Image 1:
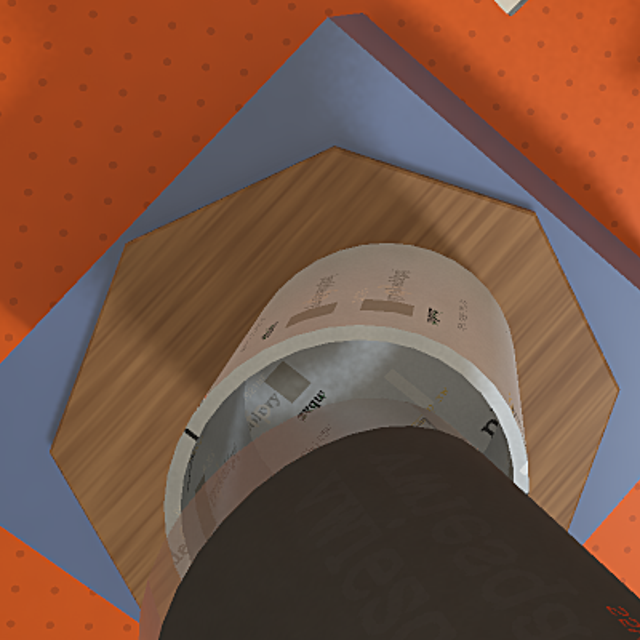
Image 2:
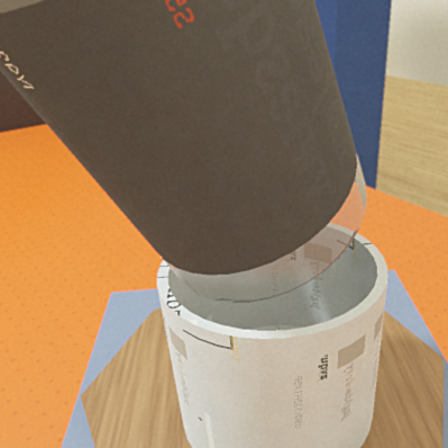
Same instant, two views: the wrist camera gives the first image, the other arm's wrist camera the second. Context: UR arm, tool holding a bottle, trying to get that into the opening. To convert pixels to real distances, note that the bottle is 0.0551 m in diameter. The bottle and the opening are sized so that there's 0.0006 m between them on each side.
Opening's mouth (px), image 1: (352, 497)
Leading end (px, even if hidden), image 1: (327, 563)
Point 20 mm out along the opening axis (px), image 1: (335, 568)
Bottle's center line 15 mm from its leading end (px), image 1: (360, 616)
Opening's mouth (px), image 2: (273, 265)
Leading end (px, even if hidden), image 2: (266, 219)
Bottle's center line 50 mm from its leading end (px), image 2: (174, 45)
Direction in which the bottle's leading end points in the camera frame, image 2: [0.30, 0.58, 0.76]
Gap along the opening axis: 11.6 mm
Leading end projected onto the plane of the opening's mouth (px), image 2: (268, 256)
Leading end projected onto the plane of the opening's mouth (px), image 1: (338, 521)
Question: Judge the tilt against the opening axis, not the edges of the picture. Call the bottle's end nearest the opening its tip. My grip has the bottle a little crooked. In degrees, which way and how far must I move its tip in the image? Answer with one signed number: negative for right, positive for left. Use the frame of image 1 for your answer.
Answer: -26°
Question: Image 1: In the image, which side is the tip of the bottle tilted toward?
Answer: Left
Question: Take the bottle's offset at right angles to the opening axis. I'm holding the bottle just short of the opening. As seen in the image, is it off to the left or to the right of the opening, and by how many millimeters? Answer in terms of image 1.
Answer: To the left, 1.4 mm
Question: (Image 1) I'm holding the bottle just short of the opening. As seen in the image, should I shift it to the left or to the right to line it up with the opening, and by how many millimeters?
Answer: To the right, 1.4 mm
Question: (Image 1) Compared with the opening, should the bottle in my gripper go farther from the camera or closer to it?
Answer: It should go closer to the camera.
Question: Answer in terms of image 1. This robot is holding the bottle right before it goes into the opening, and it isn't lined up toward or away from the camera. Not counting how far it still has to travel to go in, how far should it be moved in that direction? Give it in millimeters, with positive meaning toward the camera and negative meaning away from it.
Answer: +4.7 mm
